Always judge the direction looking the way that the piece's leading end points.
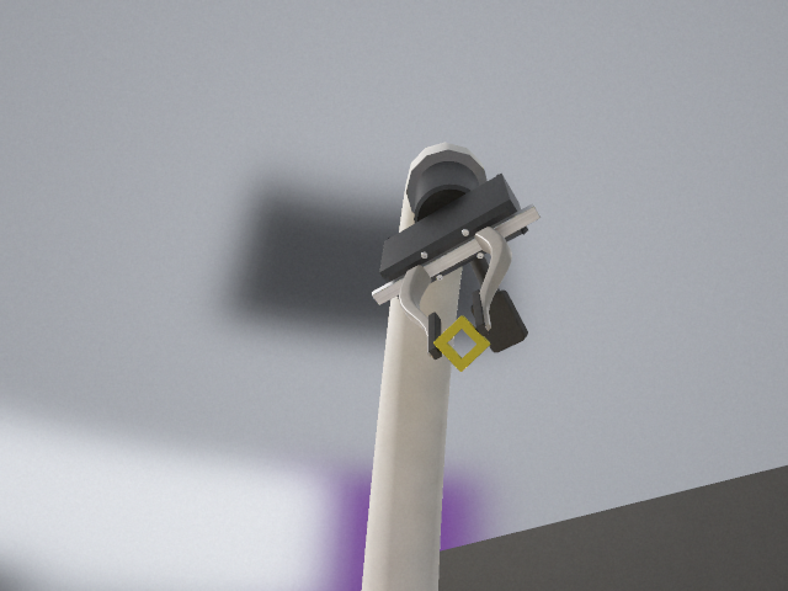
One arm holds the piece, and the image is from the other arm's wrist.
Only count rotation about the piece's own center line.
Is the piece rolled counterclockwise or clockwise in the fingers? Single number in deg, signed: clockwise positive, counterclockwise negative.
17
